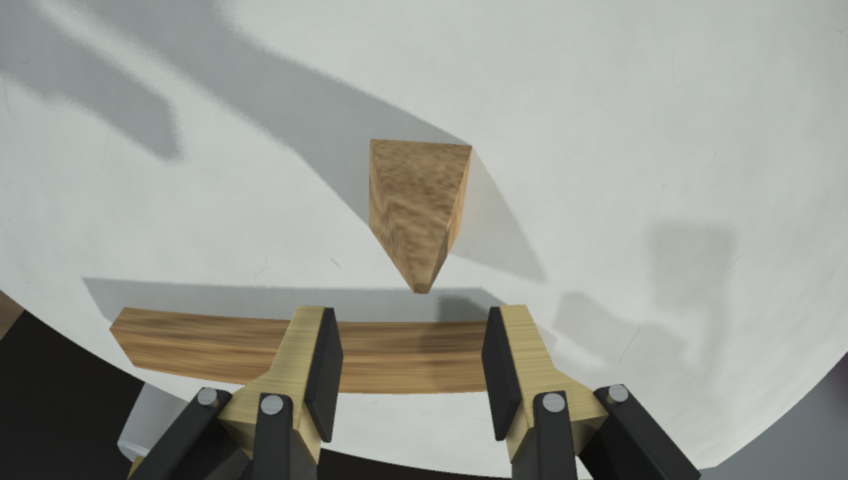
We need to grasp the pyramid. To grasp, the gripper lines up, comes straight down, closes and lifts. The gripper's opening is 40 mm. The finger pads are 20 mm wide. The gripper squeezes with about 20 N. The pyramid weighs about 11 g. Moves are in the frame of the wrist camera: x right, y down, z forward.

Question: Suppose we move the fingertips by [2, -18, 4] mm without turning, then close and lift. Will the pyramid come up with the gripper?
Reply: Yes.
